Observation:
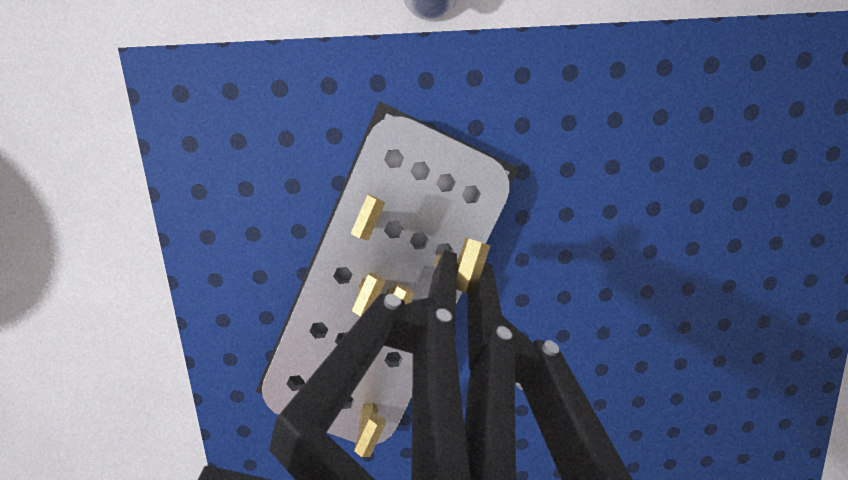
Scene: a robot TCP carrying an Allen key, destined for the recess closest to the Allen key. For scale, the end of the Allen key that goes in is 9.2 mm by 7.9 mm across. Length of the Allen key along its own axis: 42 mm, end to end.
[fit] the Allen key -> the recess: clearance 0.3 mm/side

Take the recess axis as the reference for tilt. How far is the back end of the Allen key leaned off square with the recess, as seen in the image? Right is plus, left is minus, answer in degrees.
5.3°
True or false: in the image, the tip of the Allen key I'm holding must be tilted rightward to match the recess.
True
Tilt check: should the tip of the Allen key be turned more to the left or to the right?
right
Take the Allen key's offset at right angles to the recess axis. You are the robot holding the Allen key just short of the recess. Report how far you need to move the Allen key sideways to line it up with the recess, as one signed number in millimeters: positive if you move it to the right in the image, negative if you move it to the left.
+3.6 mm
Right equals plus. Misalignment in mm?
-3.6 mm
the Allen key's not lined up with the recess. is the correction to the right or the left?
to the right
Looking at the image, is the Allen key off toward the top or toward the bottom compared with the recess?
It's off toward the top of the image.
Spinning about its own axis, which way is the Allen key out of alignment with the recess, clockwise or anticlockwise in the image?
It's out anticlockwise.
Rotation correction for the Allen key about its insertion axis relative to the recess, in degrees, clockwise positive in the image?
+6.1
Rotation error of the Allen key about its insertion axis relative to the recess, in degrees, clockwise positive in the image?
-6.1
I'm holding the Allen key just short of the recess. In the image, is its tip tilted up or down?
Down
